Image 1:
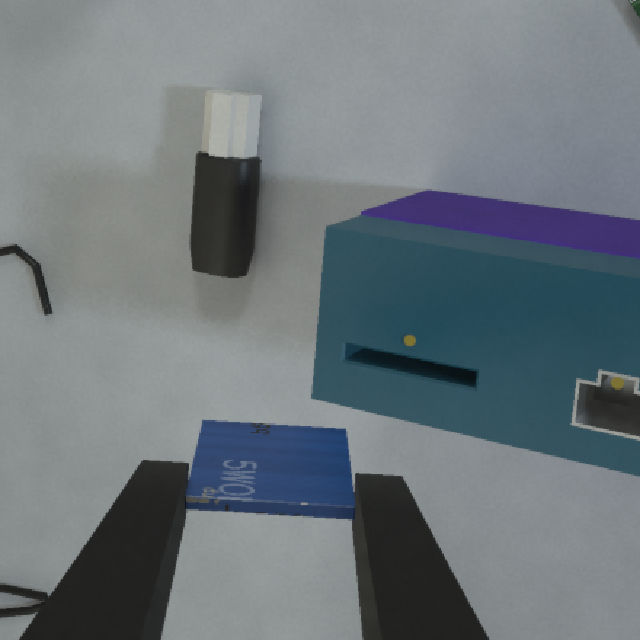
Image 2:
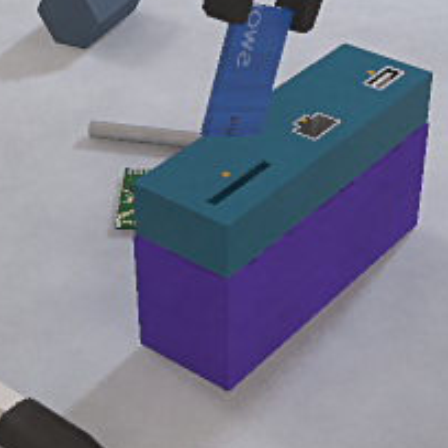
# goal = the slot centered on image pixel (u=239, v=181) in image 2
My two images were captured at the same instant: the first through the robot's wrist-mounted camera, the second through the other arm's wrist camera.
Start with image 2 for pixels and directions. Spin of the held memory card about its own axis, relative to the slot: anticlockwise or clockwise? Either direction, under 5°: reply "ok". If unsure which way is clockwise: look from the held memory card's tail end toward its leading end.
ok

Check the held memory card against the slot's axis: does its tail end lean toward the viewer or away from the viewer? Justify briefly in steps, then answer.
If it were straight, the held memory card would be seen about 59° from end-on
It's seen about 80° from end-on
Its tail end leans 80 - 59 = 21° away from the viewer, so its leading end points toward the viewer
So: away

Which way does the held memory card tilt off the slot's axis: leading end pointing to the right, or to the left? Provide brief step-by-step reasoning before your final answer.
Leading end at (230, 135)
30 mm back along its center line: (262, 13)
If it were straight, that would be at (230, 22)
The difference has a component of 32.8 px to the right
At about 4.29 px/mm, that's 32.8 / 4.29 = 7.6 mm
Its tail end leans asin(7.6 / 30) = 15° that way, so its leading end points to the left
So: left

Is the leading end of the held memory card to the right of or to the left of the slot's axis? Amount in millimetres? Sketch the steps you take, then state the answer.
Leading end at (230, 135), slot at (239, 181)
Gap along the axis ≈ 24.1 mm
Pushed straight in, it lands at (231, 216)
Its miss has a component of 8.5 px to the left
Scale that way ≈ 3.79 px/mm
Offset = 8.5 / 3.79 = 2.2 mm
So: 2.2 mm left

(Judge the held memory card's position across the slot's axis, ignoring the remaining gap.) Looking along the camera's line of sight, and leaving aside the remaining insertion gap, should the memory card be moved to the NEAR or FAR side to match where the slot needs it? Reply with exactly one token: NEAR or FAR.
FAR
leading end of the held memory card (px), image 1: (274, 429)
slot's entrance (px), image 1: (407, 365)
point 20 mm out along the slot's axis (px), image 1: (365, 394)
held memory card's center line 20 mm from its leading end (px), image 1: (271, 475)
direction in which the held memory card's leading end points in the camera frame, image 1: [0.04, -0.16, 0.99]
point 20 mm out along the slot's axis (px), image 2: (239, 116)
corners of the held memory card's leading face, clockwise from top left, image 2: (199, 134), (253, 133), (259, 136), (206, 137)
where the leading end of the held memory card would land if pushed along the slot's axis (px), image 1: (331, 392)

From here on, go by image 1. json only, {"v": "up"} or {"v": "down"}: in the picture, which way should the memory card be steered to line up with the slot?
{"v": "up"}
